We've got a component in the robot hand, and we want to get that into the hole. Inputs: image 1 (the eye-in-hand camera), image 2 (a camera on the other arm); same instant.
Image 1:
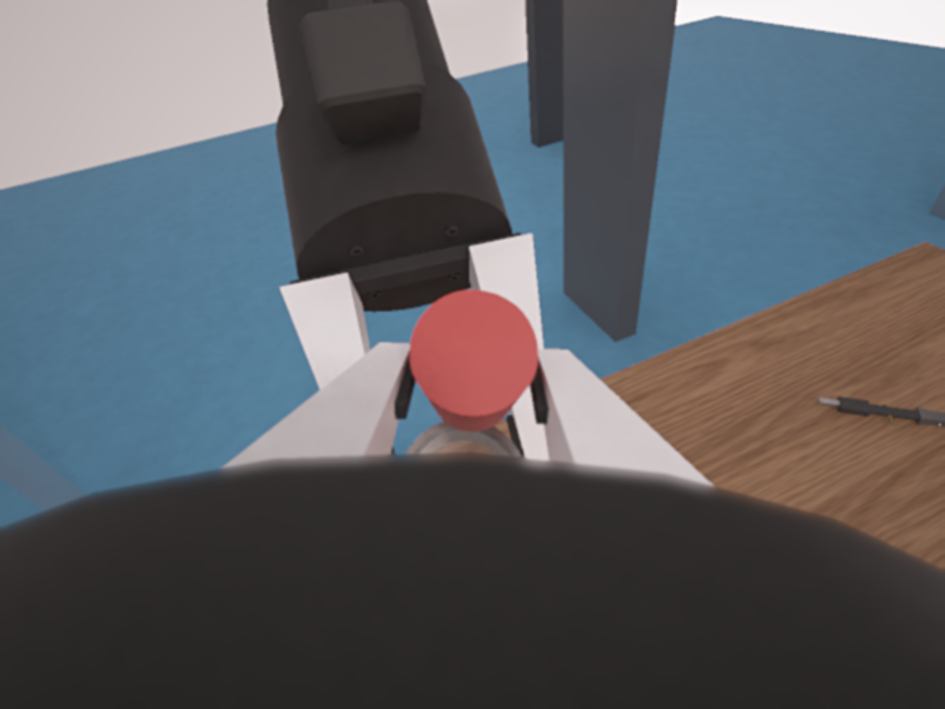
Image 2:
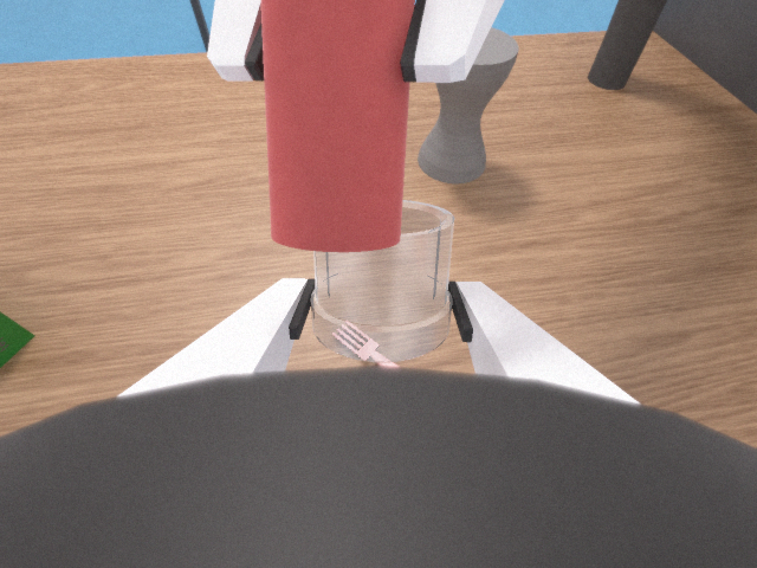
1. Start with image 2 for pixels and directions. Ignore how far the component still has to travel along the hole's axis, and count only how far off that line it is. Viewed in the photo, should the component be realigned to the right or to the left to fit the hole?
Right
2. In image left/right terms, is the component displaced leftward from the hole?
Yes
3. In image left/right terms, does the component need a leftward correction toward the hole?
No
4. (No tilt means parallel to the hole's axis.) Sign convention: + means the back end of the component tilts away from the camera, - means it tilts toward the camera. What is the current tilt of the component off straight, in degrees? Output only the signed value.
+6
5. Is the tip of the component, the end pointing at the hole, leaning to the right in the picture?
No
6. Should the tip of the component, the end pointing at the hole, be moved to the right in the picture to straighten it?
Yes
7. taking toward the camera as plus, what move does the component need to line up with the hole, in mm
-24.9 mm
